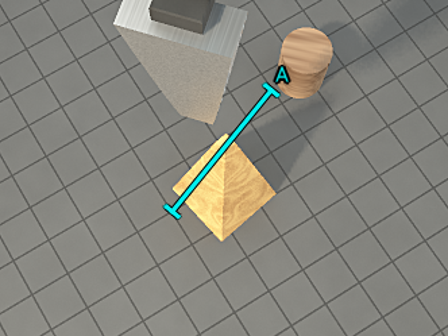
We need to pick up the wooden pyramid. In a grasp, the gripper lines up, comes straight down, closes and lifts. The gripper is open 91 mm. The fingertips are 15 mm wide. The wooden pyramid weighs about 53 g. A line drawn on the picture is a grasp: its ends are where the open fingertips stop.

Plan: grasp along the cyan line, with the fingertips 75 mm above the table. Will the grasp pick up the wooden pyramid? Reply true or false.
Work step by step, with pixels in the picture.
Open fingertips: (172, 211) and (271, 90)
Way in: clear.
The fingers overlap it by 8 mm from their tips.
Width at the pads: 13 mm
Once gripped, the pads press on it about 15° from head-on.
Weight: about 53 g
Center of mass: (224, 179), 0 mm horizontally from the middle of where it's gripped
The pads can hold that.
Answer: true
